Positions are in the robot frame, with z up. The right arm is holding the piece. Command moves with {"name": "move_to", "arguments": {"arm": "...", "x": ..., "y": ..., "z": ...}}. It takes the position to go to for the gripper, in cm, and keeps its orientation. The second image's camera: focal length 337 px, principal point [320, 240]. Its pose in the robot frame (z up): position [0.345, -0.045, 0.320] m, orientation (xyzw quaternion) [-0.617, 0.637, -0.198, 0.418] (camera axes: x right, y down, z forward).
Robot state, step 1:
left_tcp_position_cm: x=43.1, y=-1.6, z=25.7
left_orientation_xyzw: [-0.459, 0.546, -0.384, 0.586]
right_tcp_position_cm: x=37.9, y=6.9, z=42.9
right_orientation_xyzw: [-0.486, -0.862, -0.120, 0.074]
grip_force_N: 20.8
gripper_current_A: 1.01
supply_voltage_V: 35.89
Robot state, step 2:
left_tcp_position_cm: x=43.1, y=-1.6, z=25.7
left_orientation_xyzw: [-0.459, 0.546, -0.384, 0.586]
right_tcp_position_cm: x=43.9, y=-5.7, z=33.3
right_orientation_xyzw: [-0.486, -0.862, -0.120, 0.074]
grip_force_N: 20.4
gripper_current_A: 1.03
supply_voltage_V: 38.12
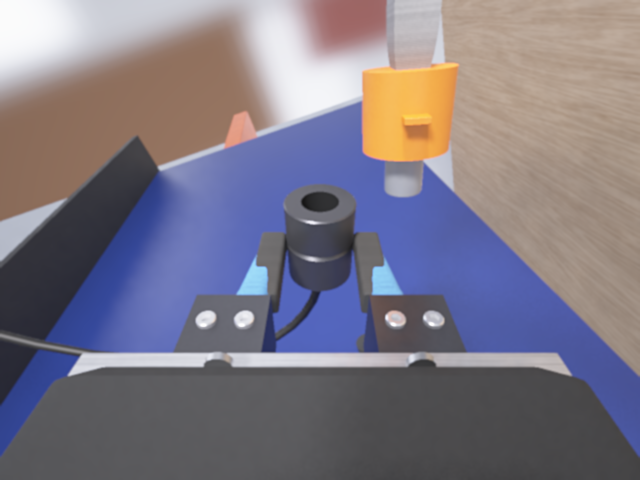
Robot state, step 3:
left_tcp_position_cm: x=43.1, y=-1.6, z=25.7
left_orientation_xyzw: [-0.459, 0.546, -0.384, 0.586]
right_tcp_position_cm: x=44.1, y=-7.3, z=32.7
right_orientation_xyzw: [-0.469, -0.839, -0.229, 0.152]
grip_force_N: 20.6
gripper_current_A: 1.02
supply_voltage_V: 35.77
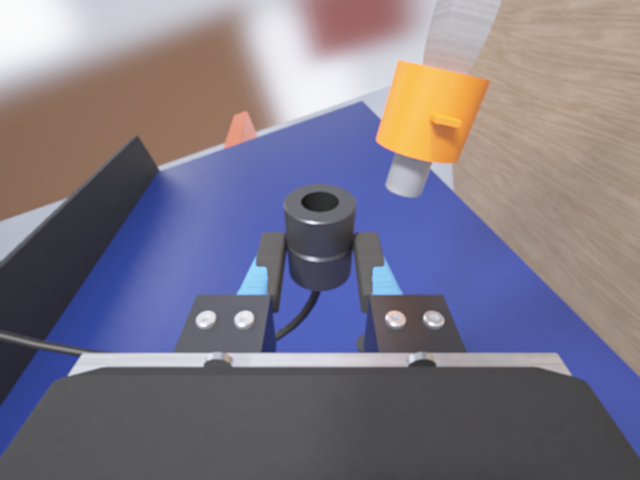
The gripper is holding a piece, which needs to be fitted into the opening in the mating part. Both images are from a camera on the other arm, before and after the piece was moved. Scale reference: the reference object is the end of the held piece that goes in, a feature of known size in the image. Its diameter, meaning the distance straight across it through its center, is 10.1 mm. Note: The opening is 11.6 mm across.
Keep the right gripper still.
{"name": "move_to", "arguments": {"arm": "right", "x": 44.1, "y": -7.3, "z": 32.7}}
